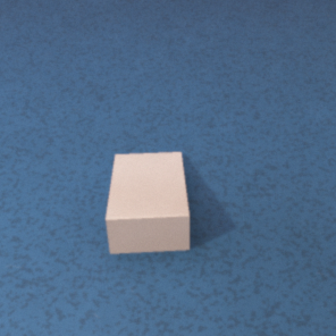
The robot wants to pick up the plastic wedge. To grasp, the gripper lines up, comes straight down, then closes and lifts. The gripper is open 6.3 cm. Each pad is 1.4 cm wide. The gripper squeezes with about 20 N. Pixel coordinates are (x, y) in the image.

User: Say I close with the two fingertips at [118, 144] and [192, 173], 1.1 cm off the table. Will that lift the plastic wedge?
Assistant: No.
